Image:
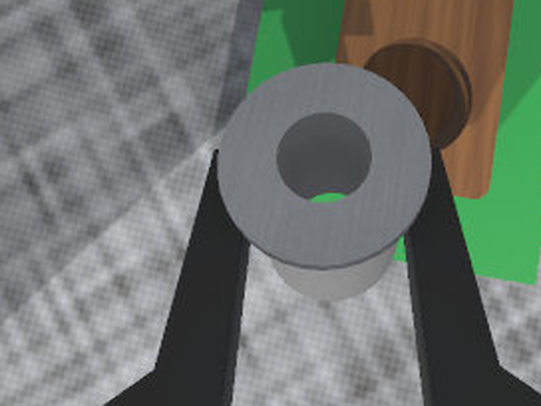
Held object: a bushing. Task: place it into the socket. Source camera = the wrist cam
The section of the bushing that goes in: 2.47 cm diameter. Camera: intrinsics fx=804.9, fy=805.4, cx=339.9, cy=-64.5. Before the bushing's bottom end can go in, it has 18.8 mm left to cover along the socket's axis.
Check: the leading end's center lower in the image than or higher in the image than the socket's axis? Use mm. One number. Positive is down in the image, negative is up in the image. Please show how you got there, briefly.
Leading end at (331, 231), socket at (414, 96)
Gap along the axis ≈ 18.8 mm
Pushed straight in, it lands at (332, 215)
Its miss has a component of 118.9 px down in the image
Scale that way ≈ 4.86 px/mm
Offset = 118.9 / 4.86 = 24.5 mm
=> 24.5
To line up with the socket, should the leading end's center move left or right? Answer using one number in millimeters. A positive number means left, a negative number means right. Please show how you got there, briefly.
Leading end at (331, 231), socket at (414, 96)
Gap along the axis ≈ 18.8 mm
Pushed straight in, it lands at (332, 215)
Its miss has a component of 82.8 px left
Scale that way ≈ 4.7 px/mm
Offset = 82.8 / 4.7 = 17.6 mm
=> -17.6
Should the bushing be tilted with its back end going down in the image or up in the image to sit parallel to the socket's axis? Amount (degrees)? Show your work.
Leading end at (331, 231)
30 mm back along its center line: (324, 163)
If it were straight, that would be at (331, 267)
The difference has a component of 99.9 px up in the image
At about 6.78 px/mm, that's 99.9 / 6.78 = 14.7 mm
Its back end leans asin(14.7 / 30) = 29° that way, so its leading end points down in the image
=> down, 29°
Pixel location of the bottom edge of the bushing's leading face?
(330, 301)
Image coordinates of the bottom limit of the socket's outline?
(415, 156)
